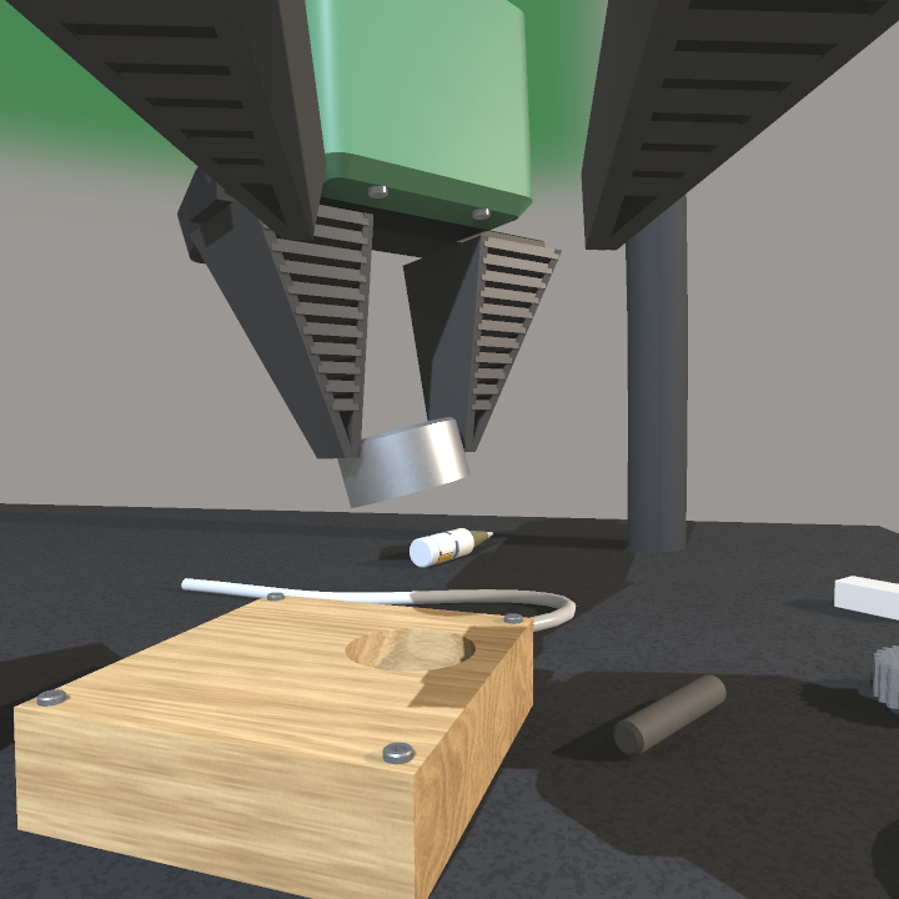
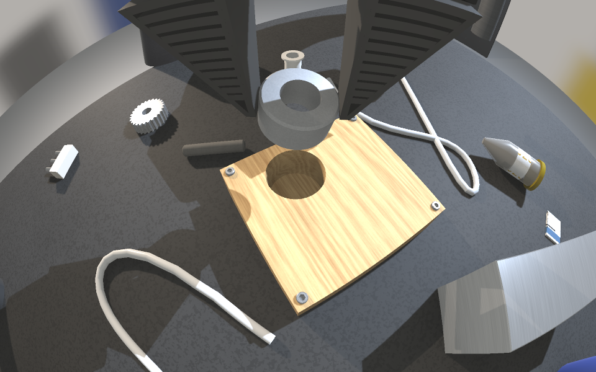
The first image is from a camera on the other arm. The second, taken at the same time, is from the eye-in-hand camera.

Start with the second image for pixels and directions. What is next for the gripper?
Swing the grasped part's back end 9° left and 13° to the far side, pivoting on its leading end. Then slide it straight in.
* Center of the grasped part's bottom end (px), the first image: [410, 490]
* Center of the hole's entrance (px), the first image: [410, 647]
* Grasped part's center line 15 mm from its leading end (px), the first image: [397, 440]
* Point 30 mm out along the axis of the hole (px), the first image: [410, 544]
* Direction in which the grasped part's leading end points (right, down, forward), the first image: [0.26, 0.96, 0.00]
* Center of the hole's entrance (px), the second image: [295, 172]
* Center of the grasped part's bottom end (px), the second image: [294, 117]
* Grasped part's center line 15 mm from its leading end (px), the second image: [299, 98]
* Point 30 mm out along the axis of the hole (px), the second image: [295, 139]
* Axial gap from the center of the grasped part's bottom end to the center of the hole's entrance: 45.5 mm
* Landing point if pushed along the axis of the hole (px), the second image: [295, 173]
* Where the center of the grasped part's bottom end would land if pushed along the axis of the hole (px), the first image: [411, 647]
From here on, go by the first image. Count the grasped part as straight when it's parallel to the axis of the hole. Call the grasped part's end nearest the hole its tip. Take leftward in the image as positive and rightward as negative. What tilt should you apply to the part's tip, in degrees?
15°
